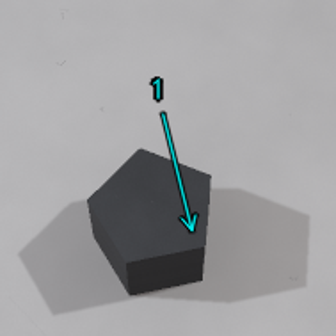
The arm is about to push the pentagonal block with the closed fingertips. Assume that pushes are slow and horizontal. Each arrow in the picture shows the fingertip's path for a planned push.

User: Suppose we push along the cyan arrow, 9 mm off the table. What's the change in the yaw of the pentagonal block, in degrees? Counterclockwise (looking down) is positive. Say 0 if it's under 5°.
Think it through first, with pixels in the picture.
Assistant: The push goes from (163, 113) to (192, 230).
In the picture, it goes mostly down.
The center of mass is at (154, 224). Projected to the push's height, it's at (155, 233).
The push's line passes right of the center of mass.
Pushing down, right of the center of mass, turns it clockwise.
Answer: -33
